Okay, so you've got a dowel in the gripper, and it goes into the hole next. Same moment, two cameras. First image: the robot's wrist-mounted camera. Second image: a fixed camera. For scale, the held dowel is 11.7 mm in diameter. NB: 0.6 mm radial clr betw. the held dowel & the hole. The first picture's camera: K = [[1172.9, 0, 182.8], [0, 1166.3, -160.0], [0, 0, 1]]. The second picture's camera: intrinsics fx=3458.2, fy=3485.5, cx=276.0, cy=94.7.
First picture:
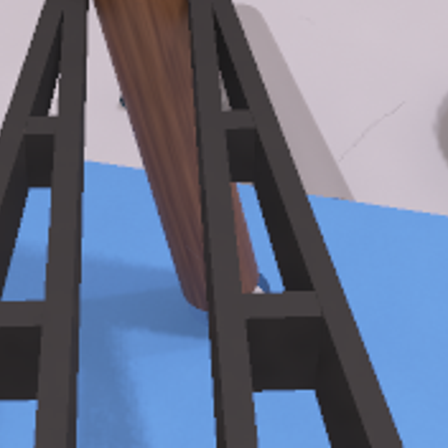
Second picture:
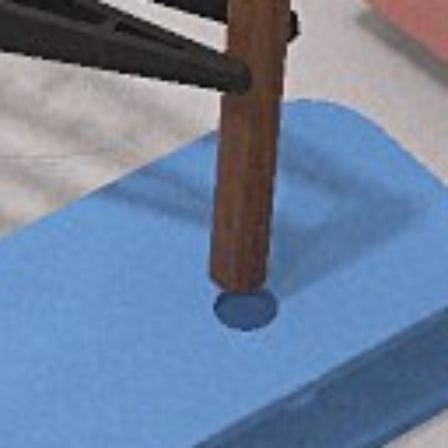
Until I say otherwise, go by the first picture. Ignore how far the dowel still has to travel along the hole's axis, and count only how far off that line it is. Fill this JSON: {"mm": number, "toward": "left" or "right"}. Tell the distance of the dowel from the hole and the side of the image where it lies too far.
{"mm": 0.9, "toward": "left"}
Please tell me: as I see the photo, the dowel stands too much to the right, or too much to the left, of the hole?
Too much to the left
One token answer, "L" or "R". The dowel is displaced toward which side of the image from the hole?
L
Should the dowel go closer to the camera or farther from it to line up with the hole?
Farther
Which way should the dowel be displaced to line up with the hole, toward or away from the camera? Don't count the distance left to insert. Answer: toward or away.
away
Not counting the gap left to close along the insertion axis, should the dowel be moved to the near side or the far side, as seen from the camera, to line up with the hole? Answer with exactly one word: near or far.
far
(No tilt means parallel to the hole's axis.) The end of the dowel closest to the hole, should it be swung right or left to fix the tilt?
It should be swung left.
